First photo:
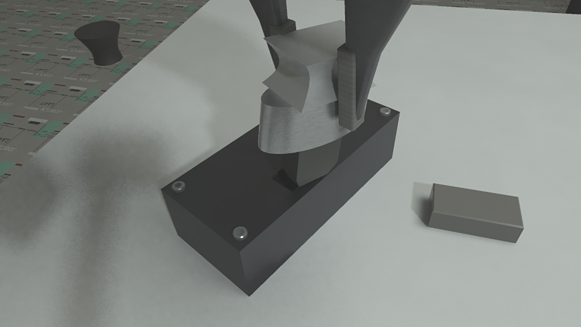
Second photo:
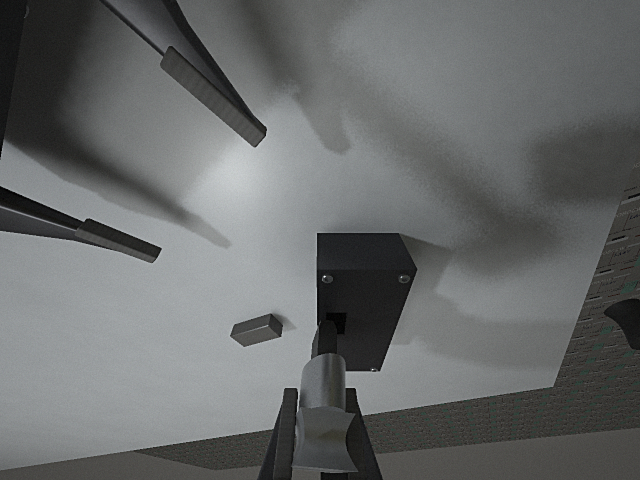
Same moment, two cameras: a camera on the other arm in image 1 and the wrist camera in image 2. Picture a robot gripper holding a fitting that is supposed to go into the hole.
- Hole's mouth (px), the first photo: (299, 169)
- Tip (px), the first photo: (308, 175)
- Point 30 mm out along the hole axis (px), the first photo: (297, 112)
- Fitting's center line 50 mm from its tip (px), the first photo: (322, 65)
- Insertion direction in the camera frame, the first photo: [0.04, 0.74, 0.67]
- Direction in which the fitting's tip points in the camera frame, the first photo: [-0.07, 0.76, 0.65]
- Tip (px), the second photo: (324, 326)
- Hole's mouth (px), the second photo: (336, 324)
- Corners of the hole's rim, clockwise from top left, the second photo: (326, 312), (347, 312), (344, 334), (326, 334)
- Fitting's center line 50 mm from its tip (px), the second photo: (319, 439)
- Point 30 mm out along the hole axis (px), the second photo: (339, 378)
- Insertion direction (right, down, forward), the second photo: [0.00, -0.59, 0.81]
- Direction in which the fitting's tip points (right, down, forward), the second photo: [0.06, -0.66, 0.75]
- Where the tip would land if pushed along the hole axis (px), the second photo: (324, 321)
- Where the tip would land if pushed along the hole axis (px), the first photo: (308, 180)
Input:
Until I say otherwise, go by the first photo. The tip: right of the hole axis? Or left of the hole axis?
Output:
Right
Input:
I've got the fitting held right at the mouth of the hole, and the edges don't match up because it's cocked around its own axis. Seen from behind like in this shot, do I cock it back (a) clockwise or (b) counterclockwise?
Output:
b
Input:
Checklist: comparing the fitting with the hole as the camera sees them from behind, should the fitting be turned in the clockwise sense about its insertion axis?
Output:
No
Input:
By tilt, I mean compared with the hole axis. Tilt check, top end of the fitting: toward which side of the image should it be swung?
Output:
Left
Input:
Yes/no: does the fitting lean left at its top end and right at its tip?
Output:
no
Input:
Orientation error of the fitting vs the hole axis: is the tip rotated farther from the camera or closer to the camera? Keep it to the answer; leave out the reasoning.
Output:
Closer
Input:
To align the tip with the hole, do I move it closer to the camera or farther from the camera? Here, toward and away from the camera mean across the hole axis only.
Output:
Farther
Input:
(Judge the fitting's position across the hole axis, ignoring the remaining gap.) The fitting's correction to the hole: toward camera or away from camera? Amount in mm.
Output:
Away from camera, 6.9 mm.
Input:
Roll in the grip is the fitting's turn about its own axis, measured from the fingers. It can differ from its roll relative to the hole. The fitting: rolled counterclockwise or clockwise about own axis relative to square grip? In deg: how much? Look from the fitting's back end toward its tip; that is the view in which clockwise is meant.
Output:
Clockwise, 11°
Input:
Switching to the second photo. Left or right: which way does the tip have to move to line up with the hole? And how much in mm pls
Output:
Right, 7.1 mm
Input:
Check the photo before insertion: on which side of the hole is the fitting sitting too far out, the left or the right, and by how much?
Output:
The left, 7.1 mm
